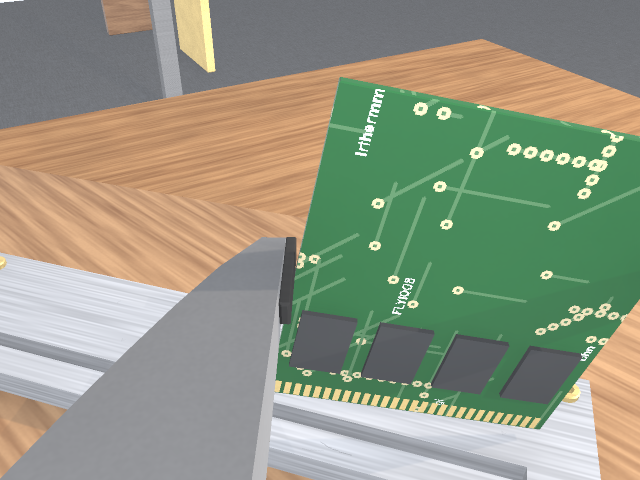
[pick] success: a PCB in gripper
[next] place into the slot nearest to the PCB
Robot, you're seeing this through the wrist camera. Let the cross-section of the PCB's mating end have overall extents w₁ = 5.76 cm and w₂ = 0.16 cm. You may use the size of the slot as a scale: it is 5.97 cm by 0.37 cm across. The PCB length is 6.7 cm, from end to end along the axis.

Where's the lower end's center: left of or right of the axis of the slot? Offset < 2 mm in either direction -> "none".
Right

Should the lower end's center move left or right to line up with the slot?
Left

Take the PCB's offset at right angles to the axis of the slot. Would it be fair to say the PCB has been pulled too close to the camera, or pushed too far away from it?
pushed

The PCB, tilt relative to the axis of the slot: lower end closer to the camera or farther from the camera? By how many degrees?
1 degree farther

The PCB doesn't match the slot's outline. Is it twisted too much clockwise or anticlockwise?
anticlockwise

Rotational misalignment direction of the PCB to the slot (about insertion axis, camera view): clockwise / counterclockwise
counterclockwise

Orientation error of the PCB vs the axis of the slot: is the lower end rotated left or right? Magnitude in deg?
11 degrees left

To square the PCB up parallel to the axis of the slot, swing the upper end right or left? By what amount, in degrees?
11 degrees left

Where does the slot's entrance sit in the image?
[380, 437]

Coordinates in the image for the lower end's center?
[406, 408]

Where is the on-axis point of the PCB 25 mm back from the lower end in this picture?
[446, 327]

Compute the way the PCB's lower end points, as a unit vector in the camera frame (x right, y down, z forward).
[-0.19, 0.77, 0.61]

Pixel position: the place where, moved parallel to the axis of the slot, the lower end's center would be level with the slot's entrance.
[403, 430]

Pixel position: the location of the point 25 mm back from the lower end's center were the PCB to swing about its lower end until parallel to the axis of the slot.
[419, 319]
